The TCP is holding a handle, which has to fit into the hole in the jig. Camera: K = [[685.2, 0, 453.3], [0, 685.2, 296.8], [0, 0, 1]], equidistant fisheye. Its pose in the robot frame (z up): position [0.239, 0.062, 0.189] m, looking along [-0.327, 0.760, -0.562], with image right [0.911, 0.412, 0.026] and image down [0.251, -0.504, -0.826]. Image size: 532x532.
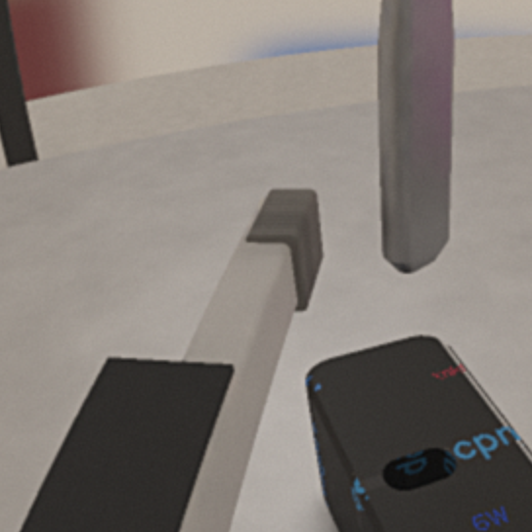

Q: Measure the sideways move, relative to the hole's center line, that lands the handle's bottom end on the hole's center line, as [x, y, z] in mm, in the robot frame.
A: [-0.5, 1.9, 0.0]
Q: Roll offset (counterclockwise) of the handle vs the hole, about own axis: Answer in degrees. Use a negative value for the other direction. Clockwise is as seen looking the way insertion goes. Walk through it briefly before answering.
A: Across its lower end, its midline runs from (408, 258) to (424, 266)
Matched to the hole, that would run from (412, 257) to (420, 268)
So it's rolled about 23° counterclockwise
=> 23
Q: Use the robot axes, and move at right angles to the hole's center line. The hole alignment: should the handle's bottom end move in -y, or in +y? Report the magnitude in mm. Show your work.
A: Move right ≈ 0.4 mm, along [0.89, 0.45, 0.00]
Move away from the camera ≈ 1.9 mm, along [-0.45, 0.89, 0.00]
y: 0.4 × 0.45 + 1.9 × 0.89 = 1.9 mm
=> +y, 1.9 mm
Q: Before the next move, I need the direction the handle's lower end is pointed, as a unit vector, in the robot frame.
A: [0.00, 0.00, -1.00]
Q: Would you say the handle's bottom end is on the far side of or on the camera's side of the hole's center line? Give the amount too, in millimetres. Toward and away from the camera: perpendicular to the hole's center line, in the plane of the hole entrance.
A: camera's side, 1.9 mm
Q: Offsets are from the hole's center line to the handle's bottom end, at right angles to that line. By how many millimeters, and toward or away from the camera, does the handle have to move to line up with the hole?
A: 1.9 mm away from the camera.
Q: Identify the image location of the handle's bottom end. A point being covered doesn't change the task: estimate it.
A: (416, 262)
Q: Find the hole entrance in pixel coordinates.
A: (419, 468)
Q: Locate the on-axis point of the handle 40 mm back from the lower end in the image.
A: (416, 65)
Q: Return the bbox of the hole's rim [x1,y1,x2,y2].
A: [382, 447, 456, 490]
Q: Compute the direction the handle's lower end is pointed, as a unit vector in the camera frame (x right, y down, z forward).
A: [-0.03, 0.83, 0.56]
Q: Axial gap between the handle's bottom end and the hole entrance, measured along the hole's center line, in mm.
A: 63.0 mm
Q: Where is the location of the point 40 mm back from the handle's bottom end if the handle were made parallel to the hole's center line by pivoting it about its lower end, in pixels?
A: (416, 65)
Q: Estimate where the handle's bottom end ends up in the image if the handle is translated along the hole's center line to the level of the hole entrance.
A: (418, 474)
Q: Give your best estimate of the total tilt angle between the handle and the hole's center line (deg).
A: 0 degrees
